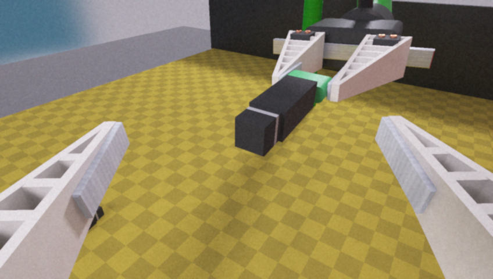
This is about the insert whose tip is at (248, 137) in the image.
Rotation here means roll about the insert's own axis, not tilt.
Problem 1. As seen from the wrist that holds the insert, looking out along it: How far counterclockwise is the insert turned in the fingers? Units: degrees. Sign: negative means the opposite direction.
5
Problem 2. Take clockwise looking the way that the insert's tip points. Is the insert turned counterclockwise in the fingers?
yes
